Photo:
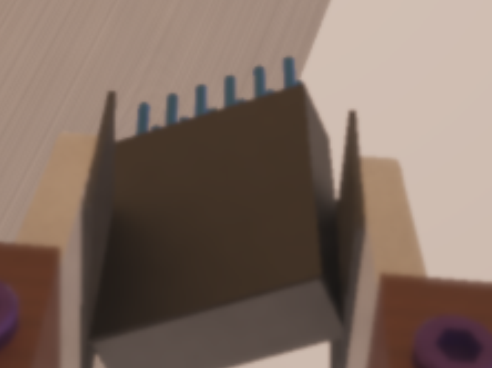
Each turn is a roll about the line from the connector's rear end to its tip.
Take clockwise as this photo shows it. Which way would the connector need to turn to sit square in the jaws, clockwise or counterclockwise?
clockwise

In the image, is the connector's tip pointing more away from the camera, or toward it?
away

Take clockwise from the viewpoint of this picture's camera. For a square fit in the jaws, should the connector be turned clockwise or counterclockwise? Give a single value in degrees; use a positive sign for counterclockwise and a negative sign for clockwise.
-24.8

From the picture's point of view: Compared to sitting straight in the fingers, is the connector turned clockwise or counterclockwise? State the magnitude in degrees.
24.8° counterclockwise

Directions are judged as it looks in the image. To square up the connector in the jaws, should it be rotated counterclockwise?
no
